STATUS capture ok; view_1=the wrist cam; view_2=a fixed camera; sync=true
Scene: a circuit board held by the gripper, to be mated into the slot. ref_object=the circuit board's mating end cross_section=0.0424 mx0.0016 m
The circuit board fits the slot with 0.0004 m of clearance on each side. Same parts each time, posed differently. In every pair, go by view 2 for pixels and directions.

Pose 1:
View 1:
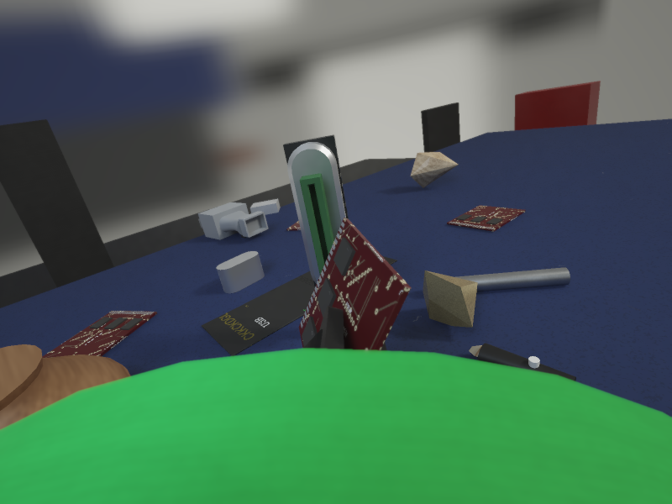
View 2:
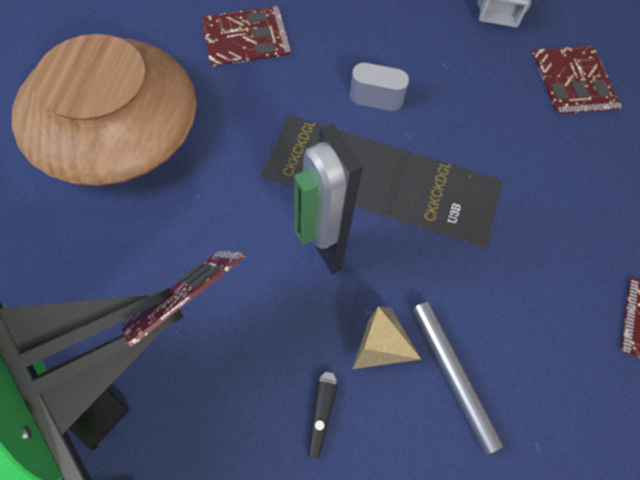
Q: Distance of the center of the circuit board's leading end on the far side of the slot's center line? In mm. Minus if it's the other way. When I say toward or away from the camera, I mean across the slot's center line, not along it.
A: 2
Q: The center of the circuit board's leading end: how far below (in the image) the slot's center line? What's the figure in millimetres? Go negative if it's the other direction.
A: 3
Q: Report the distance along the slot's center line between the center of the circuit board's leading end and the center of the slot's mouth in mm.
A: 33 mm

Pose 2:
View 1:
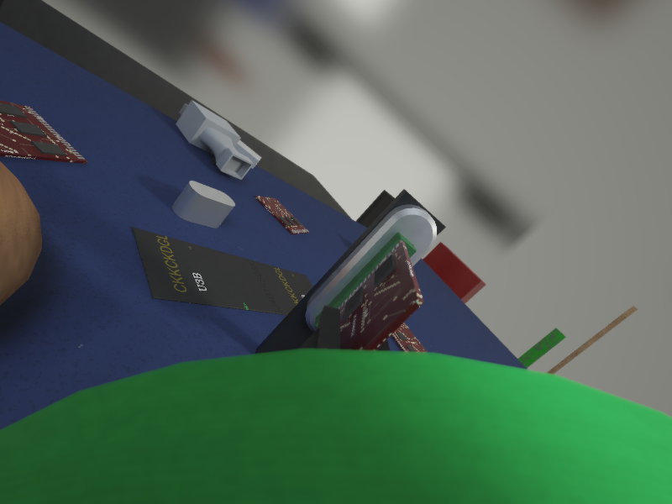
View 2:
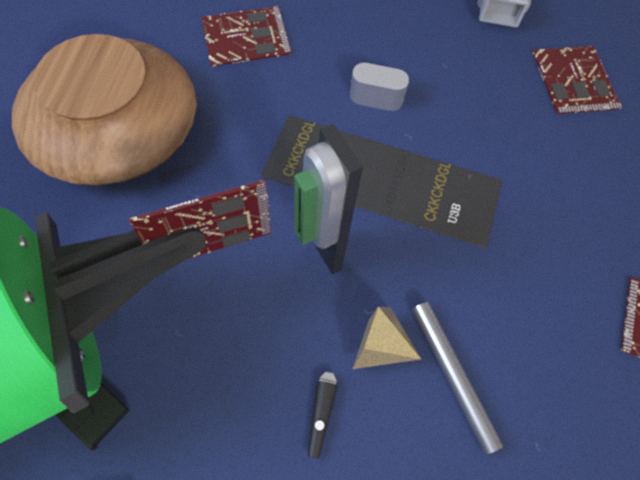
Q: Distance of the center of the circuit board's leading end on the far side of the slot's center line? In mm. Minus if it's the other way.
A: -1
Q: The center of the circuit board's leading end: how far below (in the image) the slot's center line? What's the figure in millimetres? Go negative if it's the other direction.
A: -7
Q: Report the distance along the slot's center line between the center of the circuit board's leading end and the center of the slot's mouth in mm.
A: 11 mm

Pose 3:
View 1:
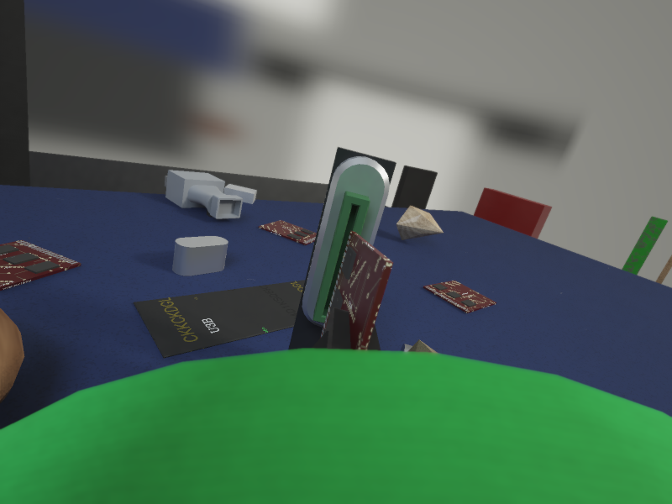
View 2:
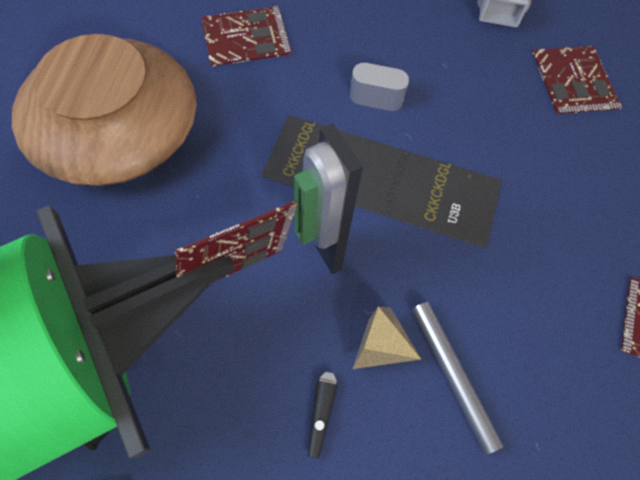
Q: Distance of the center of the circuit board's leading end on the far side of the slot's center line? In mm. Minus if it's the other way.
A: 7
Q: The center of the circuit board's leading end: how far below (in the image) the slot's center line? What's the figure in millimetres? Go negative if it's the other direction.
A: 4
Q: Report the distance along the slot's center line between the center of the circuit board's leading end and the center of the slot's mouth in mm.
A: 5 mm

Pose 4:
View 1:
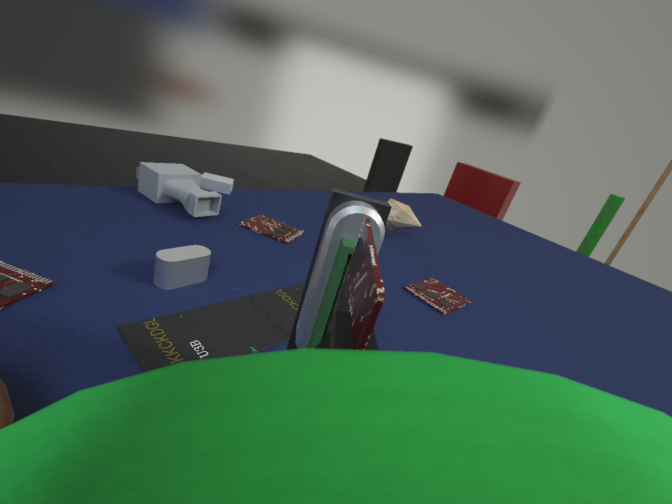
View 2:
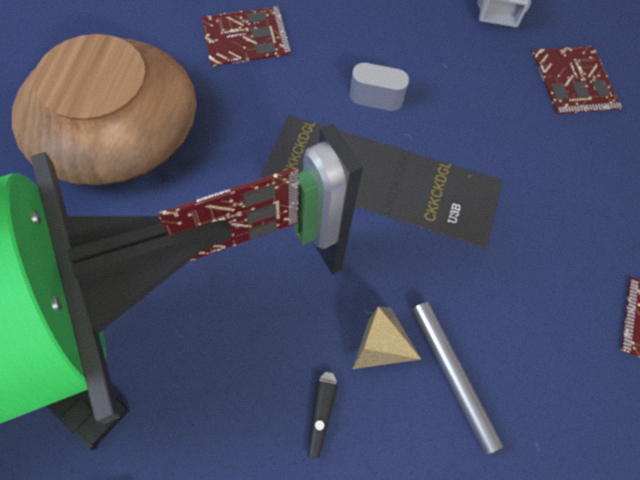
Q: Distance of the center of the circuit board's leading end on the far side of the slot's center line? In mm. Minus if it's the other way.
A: -14
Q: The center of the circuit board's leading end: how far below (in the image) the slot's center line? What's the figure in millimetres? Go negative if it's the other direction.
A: -6
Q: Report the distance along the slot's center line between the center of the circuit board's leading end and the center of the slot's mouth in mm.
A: 1 mm

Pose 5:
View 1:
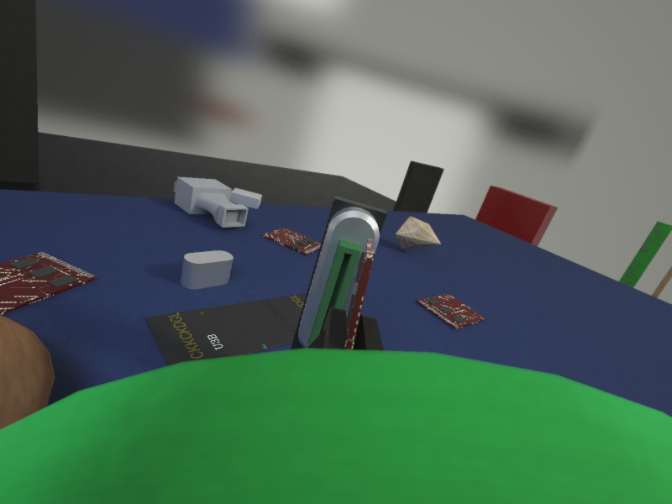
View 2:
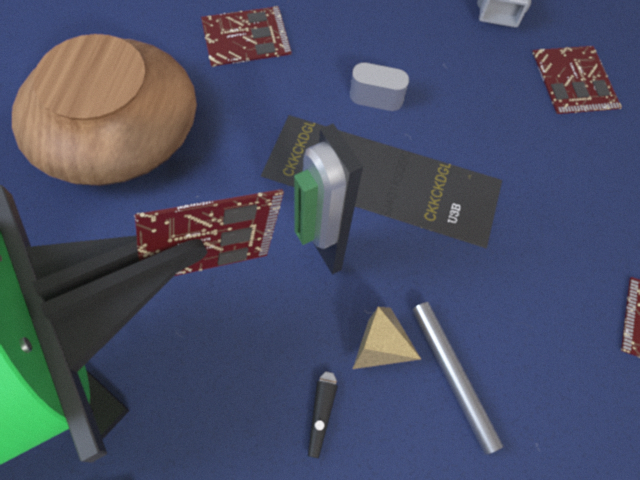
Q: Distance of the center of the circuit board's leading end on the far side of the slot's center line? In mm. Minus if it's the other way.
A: -14
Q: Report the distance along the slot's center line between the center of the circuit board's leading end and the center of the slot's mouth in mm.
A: 14 mm
